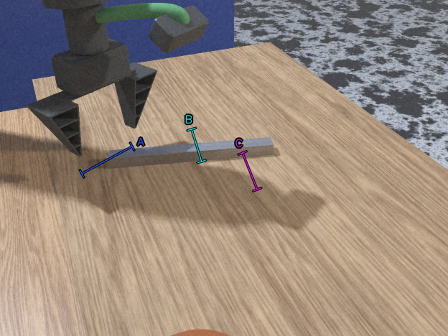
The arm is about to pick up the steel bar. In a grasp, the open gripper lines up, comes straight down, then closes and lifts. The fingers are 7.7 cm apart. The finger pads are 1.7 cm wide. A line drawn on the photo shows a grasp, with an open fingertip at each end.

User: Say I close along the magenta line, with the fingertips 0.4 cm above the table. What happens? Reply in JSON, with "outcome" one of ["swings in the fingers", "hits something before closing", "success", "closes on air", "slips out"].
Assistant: {"outcome": "hits something before closing"}
